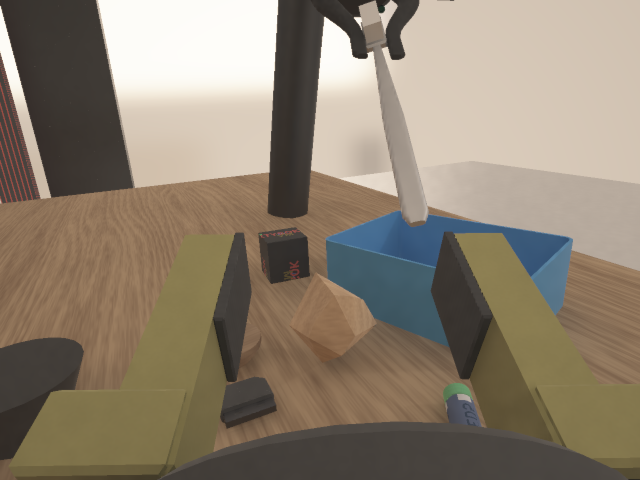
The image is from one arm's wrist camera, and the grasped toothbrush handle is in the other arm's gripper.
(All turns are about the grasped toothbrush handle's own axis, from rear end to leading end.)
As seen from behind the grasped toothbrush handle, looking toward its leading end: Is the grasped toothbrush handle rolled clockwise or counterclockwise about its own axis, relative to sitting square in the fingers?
clockwise
